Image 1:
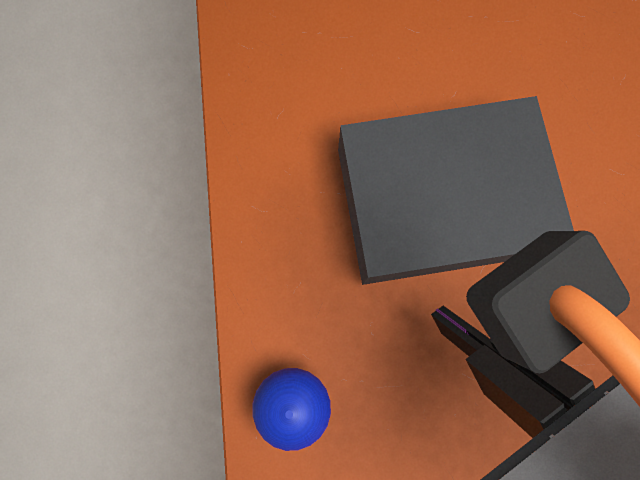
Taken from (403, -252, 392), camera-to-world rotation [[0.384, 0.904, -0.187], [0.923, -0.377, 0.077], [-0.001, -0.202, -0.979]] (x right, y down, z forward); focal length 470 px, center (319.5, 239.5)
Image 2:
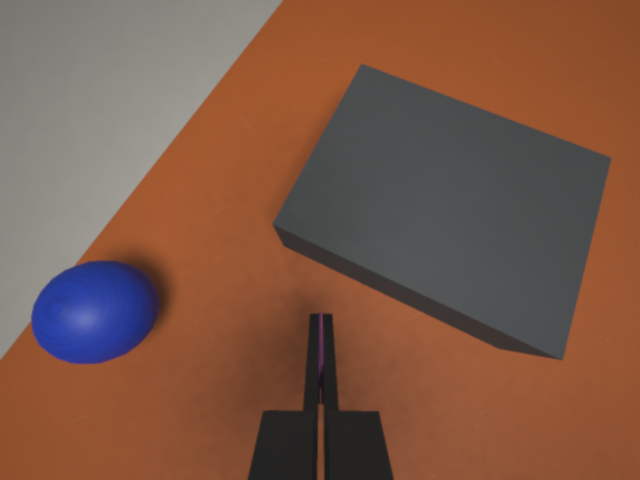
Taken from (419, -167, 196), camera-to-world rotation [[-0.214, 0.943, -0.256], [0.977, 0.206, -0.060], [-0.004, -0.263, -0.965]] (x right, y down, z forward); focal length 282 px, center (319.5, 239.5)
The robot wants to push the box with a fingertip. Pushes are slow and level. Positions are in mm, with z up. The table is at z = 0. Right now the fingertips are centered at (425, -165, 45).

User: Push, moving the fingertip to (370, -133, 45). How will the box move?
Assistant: It slides along with almost no turn.

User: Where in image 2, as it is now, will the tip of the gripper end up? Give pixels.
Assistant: (399, 241)

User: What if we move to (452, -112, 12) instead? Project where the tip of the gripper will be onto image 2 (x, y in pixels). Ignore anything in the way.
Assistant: (399, 393)

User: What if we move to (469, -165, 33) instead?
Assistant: (303, 415)

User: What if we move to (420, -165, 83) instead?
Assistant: (324, 319)

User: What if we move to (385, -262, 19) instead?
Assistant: (190, 230)

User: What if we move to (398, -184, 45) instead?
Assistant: (298, 270)
